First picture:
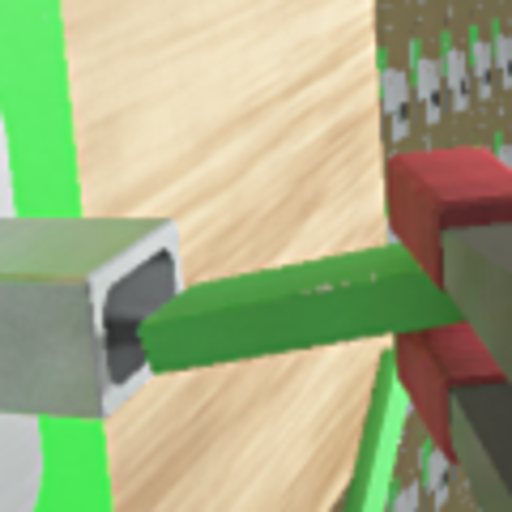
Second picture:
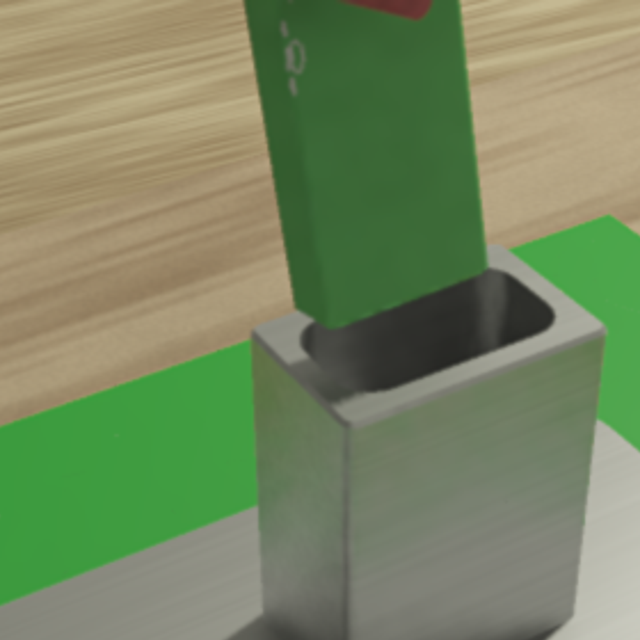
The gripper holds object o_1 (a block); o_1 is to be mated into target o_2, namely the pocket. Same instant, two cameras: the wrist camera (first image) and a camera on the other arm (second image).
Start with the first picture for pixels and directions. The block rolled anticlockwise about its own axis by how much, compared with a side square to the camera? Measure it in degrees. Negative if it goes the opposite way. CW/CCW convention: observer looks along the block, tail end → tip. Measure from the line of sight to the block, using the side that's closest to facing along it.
13
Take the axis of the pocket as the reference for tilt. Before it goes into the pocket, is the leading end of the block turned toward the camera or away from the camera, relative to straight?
away
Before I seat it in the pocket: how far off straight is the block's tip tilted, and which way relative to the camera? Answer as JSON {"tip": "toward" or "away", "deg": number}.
{"tip": "away", "deg": 5}
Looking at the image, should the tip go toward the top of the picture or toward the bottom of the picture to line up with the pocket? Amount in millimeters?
1.4 mm up
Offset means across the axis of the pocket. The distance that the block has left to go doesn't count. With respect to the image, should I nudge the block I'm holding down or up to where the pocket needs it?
up
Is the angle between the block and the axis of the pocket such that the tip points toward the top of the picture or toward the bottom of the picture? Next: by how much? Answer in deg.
12 degrees down
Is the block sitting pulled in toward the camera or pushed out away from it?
Pulled in toward the camera, 3.3 mm.
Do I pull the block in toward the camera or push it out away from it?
Push it out away from the camera, 3.3 mm.
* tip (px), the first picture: [170, 329]
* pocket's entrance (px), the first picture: [142, 314]
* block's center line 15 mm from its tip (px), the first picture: [303, 303]
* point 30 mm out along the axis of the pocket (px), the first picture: [423, 325]
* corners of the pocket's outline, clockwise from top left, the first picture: [99, 292], [172, 240], [180, 334], [110, 396]
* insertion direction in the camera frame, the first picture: [-0.89, -0.02, 0.45]
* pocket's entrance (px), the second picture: [428, 326]
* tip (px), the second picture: [392, 292]
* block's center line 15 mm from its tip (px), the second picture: [366, 100]
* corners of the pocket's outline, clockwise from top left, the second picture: [283, 331], [492, 258], [573, 322], [357, 403]
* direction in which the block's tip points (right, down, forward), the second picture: [0.15, 0.85, 0.51]
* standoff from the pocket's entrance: 4.6 mm
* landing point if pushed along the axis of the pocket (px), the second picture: [391, 342]
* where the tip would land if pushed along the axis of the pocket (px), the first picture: [129, 327]
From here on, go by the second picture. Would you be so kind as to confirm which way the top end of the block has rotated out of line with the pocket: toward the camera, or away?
Away
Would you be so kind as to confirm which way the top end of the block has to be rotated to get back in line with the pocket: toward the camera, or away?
Toward
